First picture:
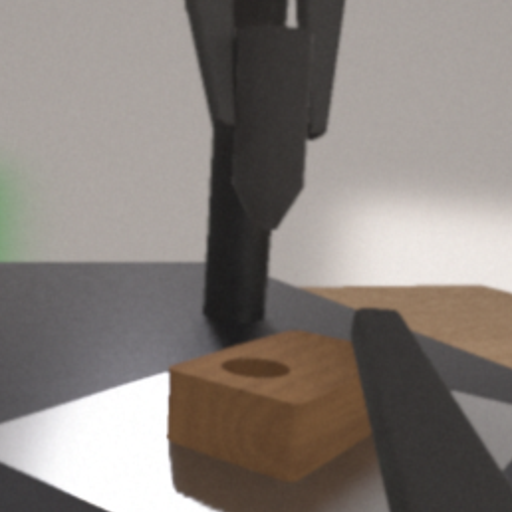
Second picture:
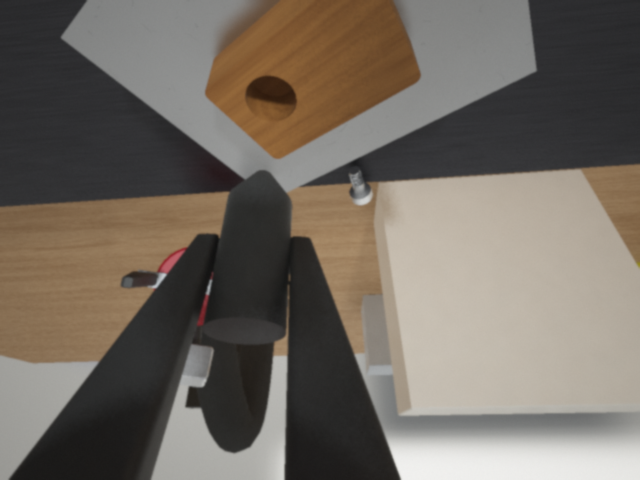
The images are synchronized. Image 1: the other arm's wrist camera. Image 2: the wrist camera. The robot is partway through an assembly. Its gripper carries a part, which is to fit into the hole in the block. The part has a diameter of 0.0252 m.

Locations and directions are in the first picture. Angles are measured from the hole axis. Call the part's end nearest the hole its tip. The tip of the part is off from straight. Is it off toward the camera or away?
toward

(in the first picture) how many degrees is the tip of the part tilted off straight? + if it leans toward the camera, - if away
+2.0°

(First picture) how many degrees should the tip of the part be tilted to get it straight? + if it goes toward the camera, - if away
-2.0°
